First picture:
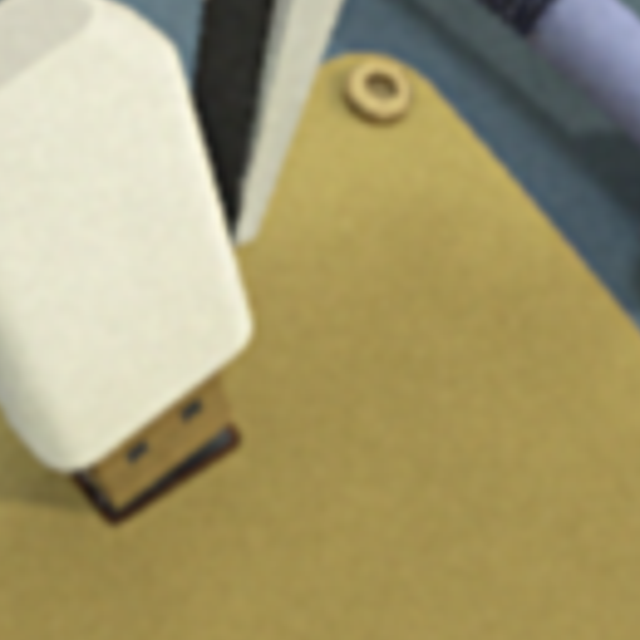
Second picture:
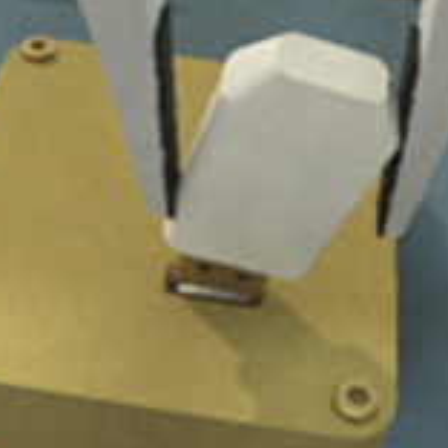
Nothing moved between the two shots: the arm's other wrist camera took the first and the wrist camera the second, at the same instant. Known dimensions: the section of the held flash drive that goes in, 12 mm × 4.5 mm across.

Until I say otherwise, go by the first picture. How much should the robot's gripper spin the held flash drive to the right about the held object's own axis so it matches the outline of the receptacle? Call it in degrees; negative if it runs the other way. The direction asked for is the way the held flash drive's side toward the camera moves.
-1
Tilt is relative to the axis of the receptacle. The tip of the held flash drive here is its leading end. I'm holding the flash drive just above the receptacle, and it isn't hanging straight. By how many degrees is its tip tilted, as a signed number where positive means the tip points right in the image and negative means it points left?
19°
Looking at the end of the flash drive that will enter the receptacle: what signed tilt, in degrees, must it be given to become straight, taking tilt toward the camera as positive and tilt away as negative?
-2°
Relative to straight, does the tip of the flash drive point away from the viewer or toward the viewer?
toward
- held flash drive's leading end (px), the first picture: (160, 448)
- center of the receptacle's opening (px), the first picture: (157, 455)
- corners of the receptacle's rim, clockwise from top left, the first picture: (78, 471), (199, 394), (234, 439), (113, 518)
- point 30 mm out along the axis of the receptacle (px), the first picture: (213, 286)
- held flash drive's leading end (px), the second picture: (215, 275)
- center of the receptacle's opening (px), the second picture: (214, 284)
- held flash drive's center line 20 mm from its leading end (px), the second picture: (255, 204)
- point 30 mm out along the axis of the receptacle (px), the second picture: (242, 109)
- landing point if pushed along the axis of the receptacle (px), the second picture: (214, 284)
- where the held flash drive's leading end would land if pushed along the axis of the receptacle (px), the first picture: (158, 455)
